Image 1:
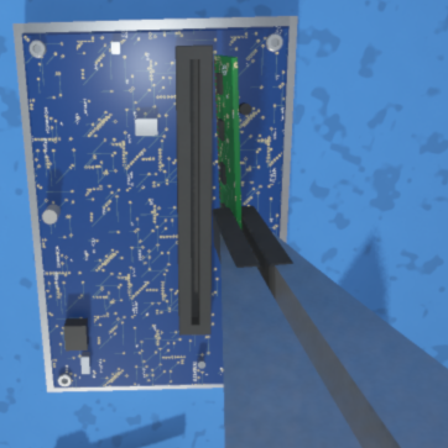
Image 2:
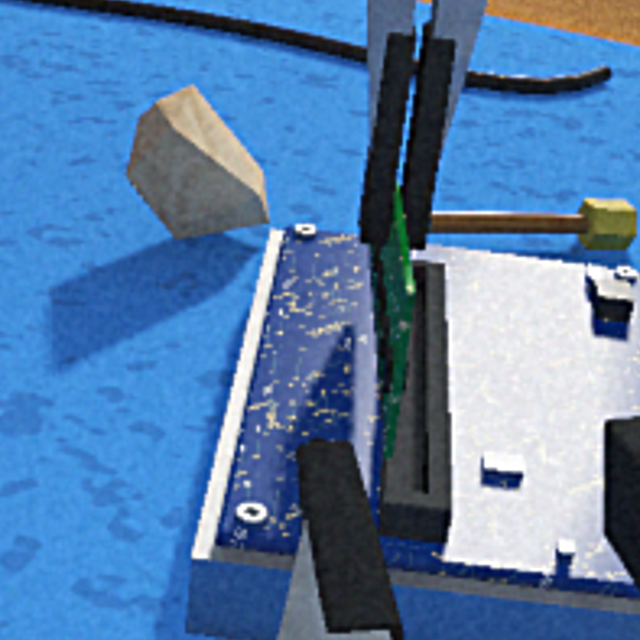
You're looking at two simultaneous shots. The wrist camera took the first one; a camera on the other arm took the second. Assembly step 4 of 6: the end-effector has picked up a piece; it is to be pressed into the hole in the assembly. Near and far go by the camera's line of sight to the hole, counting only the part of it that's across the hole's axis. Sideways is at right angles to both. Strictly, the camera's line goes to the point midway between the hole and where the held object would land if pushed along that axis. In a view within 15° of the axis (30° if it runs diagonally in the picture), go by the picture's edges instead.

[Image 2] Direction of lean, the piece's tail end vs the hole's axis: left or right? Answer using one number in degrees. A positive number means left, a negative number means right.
1
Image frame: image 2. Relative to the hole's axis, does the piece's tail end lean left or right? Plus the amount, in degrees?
1° left
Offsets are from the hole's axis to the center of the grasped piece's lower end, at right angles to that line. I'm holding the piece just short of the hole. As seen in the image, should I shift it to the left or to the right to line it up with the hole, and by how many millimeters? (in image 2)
To the right, 9 mm
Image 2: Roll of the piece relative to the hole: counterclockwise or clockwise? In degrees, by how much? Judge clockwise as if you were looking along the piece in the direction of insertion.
3° counterclockwise
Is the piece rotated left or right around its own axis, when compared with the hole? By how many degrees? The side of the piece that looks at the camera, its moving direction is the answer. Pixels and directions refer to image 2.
3° right
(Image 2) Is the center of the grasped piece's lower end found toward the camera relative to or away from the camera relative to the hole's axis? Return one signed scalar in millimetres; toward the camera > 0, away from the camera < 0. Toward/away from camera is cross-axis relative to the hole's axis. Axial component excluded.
3
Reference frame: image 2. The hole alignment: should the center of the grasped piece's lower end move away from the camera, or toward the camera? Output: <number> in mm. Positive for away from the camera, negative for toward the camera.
3
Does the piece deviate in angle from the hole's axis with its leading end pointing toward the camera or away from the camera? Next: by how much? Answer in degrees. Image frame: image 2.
2° toward
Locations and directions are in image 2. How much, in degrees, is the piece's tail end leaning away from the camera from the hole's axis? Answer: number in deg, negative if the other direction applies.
2
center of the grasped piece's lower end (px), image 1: [221, 199]
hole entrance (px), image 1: [195, 202]
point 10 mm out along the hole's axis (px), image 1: [198, 210]
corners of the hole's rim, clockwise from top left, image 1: [189, 62], [199, 62], [199, 322], [191, 323]
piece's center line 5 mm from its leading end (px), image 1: [224, 204]
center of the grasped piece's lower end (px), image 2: [378, 341]
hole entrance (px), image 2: [419, 362]
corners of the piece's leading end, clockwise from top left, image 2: [368, 258], [375, 259], [392, 452], [382, 451]
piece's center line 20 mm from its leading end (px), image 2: [390, 248]
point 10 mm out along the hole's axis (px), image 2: [426, 318]
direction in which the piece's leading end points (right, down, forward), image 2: [-0.07, 0.90, 0.42]
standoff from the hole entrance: 4 mm
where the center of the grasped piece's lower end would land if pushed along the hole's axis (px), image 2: [375, 361]
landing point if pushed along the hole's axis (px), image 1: [219, 196]
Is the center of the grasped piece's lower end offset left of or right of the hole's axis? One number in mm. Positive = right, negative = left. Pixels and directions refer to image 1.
9
